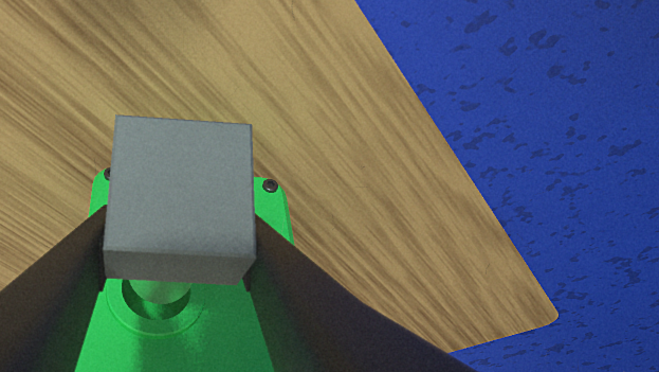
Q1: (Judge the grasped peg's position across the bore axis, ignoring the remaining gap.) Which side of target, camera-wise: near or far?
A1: Near.
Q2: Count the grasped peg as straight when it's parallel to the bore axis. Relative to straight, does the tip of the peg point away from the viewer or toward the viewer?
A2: away
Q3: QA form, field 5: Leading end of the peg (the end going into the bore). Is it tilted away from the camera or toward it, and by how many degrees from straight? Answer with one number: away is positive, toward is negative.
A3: 18°
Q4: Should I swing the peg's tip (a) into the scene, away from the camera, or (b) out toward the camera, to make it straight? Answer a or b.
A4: b
